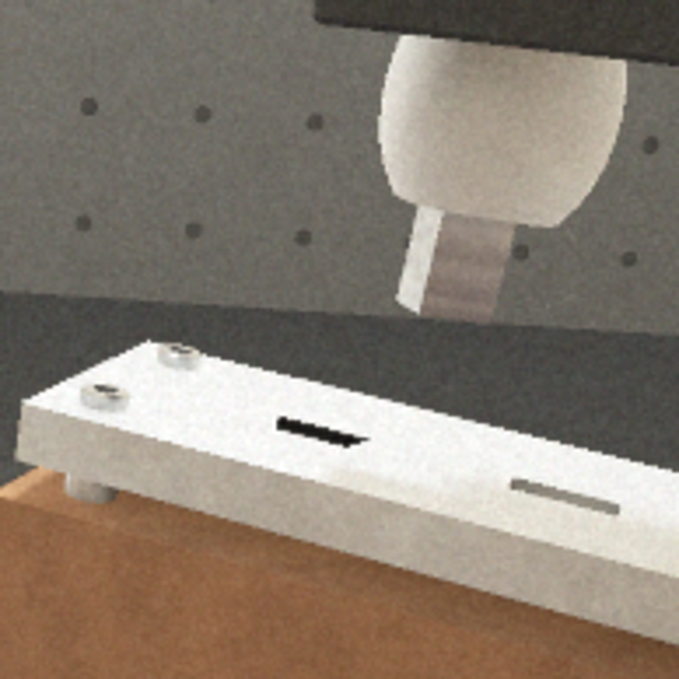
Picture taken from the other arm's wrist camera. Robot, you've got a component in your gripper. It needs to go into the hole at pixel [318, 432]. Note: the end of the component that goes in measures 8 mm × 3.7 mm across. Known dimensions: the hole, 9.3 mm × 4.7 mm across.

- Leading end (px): [448, 314]
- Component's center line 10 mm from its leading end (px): [479, 190]
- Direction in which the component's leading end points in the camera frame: [-0.16, 0.90, 0.41]

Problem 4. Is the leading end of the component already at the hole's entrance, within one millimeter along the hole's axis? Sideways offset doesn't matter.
No
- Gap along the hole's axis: 14.2 mm
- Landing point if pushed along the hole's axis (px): [409, 477]

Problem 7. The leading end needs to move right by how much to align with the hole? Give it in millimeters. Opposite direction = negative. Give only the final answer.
-8.7

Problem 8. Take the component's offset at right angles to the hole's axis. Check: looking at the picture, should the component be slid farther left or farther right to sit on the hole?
Farther left

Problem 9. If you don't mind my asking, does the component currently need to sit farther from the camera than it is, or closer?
farther

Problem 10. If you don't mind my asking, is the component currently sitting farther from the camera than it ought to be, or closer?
closer

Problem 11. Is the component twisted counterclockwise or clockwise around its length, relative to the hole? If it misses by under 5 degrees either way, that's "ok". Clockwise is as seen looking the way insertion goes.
Counterclockwise

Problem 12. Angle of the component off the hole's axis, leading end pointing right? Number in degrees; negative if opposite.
-1
